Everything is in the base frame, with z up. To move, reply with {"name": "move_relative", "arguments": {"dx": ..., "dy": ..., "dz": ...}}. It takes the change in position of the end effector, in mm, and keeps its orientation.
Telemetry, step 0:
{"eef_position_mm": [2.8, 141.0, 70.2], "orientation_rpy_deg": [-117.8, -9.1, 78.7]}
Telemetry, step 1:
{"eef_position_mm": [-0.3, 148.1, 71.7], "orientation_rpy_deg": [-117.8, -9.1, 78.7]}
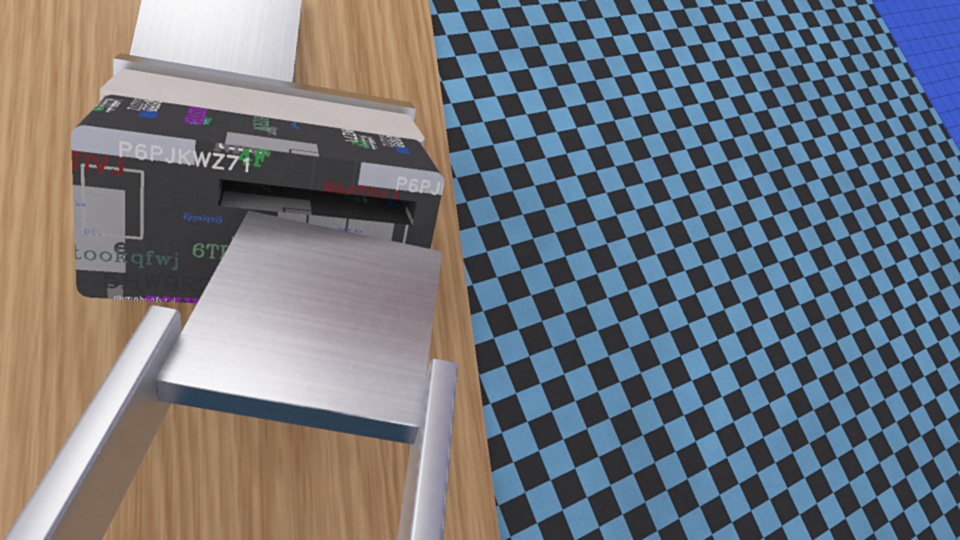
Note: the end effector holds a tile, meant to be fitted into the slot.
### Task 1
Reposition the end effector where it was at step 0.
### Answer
{"name": "move_relative", "arguments": {"dx": 3.1, "dy": -7.1, "dz": -1.5}}
